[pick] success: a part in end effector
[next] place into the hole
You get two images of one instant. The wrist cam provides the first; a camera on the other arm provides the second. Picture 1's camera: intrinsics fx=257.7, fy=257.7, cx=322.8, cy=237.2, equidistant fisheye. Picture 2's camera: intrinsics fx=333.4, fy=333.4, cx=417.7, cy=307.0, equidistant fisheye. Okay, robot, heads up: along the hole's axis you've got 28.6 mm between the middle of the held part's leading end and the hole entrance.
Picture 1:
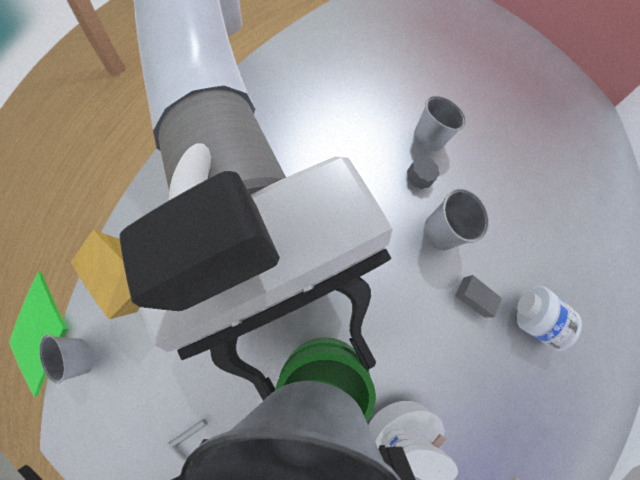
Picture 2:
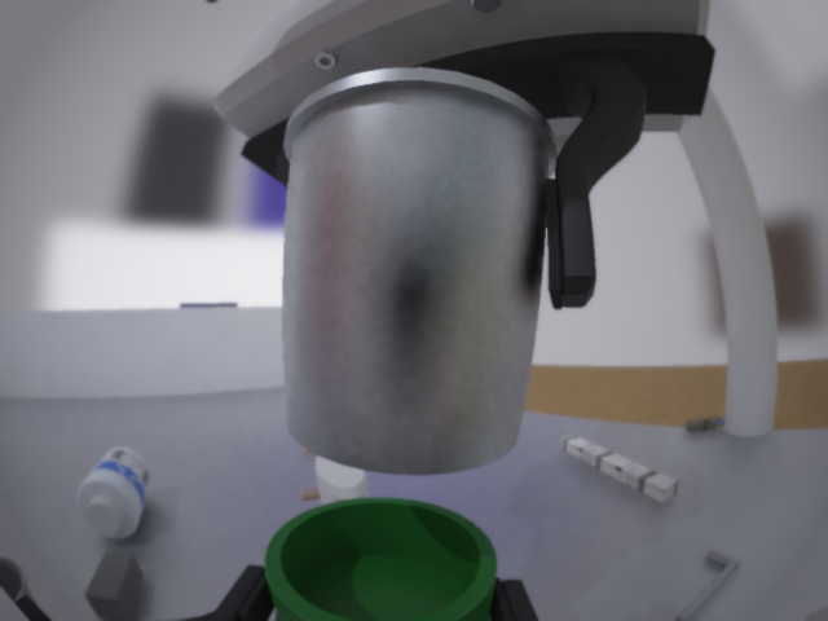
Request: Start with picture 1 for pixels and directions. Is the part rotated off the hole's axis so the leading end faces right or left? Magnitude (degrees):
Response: 3 degrees right
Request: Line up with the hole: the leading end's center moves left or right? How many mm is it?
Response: 4.9 mm right
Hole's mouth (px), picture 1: x=325, y=400
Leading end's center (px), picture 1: x=310, y=428
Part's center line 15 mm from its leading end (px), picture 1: x=305, y=450
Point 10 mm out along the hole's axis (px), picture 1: x=325, y=408
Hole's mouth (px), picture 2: x=380, y=550
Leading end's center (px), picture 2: x=403, y=423
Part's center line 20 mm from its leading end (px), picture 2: x=410, y=300
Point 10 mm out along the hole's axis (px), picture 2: x=378, y=510
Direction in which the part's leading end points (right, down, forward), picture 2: [-0.06, 1.00, -0.03]
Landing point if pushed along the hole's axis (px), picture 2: x=402, y=557
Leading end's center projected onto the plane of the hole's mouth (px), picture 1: x=313, y=400
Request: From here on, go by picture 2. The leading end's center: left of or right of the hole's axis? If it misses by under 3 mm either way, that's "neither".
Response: Right
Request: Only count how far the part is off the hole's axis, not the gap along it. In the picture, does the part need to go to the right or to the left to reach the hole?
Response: It needs to go to the left.
